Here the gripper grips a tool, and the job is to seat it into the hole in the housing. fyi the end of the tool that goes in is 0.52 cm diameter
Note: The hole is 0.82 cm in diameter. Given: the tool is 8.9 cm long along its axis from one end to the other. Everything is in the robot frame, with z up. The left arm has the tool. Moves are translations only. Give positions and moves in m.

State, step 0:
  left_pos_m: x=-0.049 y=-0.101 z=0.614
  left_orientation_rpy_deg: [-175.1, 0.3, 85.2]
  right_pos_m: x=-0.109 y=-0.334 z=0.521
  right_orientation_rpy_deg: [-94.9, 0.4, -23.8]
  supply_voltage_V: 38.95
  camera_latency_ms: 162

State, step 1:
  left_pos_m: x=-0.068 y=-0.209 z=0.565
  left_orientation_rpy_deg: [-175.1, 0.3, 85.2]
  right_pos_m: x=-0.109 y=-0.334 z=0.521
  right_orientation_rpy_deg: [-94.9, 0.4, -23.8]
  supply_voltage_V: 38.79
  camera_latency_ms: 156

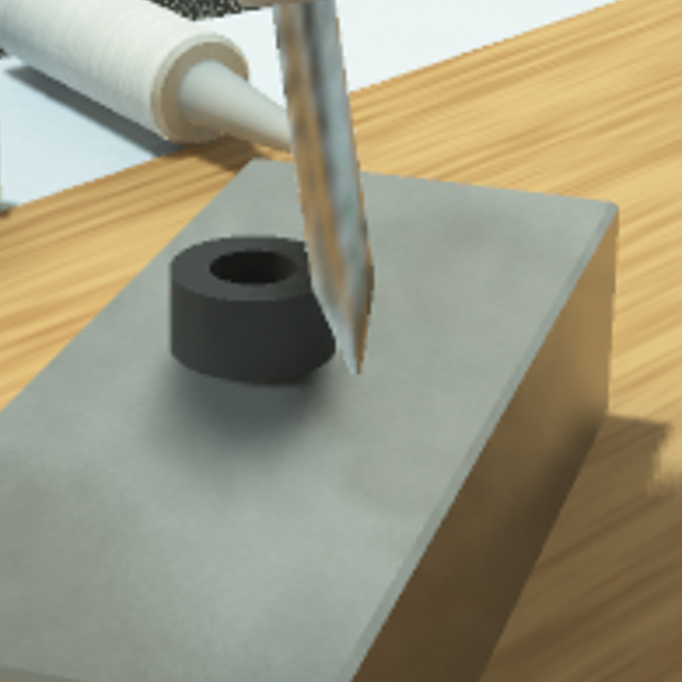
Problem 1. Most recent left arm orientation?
[-175.1, 0.3, 85.2]
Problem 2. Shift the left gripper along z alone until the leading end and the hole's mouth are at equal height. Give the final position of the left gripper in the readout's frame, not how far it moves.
x=-0.068 y=-0.209 z=0.564
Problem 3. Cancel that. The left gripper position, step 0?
x=-0.049 y=-0.101 z=0.614
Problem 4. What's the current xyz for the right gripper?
x=-0.109 y=-0.334 z=0.521
